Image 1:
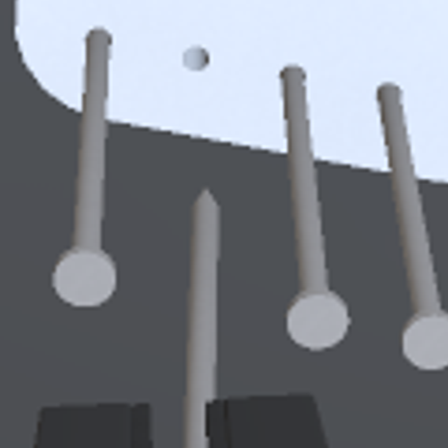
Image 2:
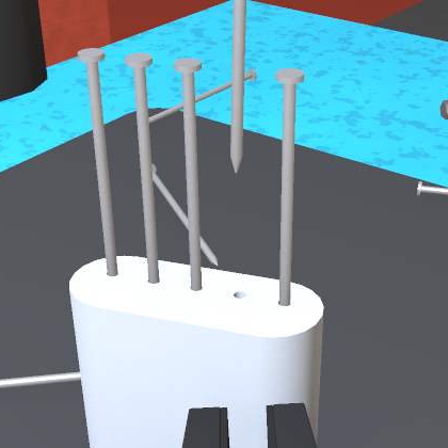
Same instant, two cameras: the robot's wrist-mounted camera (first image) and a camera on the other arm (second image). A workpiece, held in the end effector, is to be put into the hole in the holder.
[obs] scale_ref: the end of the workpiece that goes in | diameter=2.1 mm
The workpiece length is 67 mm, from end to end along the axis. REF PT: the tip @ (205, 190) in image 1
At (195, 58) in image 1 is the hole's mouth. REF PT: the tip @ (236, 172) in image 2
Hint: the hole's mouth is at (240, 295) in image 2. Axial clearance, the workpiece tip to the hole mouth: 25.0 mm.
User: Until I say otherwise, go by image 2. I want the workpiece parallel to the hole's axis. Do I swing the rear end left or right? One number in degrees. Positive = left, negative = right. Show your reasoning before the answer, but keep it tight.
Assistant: Tip at (236, 172)
20 mm back along its center line: (238, 58)
If it were straight, that would be at (234, 60)
The difference has a component of 3.8 px right
At about 6.15 px/mm, that's 3.8 / 6.15 = 0.6 mm
Its rear end leans asin(0.6 / 20) = 2° that way, so its tip points left
Answer: 2
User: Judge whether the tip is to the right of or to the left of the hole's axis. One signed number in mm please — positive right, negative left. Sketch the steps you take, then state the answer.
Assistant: Tip at (236, 172), hole at (240, 295)
Gap along the axis ≈ 25.0 mm
Pushed straight in, it lands at (237, 293)
Its miss has a component of 2.7 px left
Scale that way ≈ 5.29 px/mm
Offset = 2.7 / 5.29 = 0.5 mm
Answer: -0.5
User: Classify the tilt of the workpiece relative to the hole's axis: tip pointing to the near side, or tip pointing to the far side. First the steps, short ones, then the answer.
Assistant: Tip at (236, 172)
20 mm back along its center line: (238, 58)
If it were straight, that would be at (234, 60)
The difference has a component of 1.7 px to the far side
At about 2.05 px/mm, that's 1.7 / 2.05 = 0.8 mm
Its rear end leans asin(0.8 / 20) = 2° that way, so its tip points to the near side
Answer: near side
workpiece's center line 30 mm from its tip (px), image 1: (200, 399)
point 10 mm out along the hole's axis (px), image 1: (196, 106)
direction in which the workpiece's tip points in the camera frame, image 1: [0.03, -0.48, 0.88]
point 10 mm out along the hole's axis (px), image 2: (239, 249)
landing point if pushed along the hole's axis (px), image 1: (202, 62)
